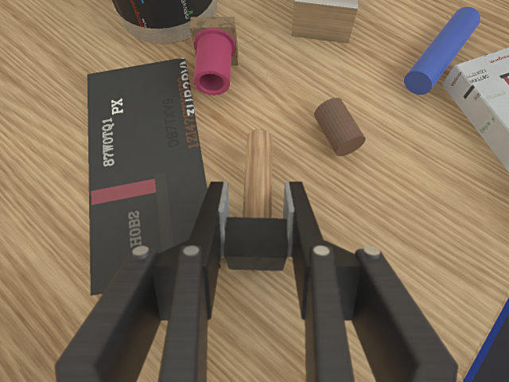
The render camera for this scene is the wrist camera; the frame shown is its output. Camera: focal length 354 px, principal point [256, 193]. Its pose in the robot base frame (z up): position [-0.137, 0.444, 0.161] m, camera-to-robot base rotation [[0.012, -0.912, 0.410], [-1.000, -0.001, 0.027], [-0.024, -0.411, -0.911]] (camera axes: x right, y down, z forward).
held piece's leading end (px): [259, 134]
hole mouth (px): [211, 83]
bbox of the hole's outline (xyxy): [199, 75, 224, 92]
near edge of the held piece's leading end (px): [260, 129]
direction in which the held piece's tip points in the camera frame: [0.03, -0.91, 0.41]
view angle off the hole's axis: 49°
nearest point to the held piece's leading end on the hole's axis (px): [207, 134]
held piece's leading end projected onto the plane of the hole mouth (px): [260, 84]
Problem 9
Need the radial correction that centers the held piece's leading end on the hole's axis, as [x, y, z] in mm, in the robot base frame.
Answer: [0.0, 25.4, 0.6]
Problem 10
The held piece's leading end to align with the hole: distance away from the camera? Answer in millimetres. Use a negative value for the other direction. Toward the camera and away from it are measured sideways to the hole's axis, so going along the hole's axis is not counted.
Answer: 2.2
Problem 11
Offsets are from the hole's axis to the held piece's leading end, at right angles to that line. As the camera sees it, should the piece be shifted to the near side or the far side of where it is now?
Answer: the far side
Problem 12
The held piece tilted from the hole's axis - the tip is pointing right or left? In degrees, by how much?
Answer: 1° right
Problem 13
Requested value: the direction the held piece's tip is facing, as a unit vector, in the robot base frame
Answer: [1.00, -0.02, 0.00]
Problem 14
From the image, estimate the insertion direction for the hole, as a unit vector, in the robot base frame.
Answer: [1.00, 0.00, 0.00]
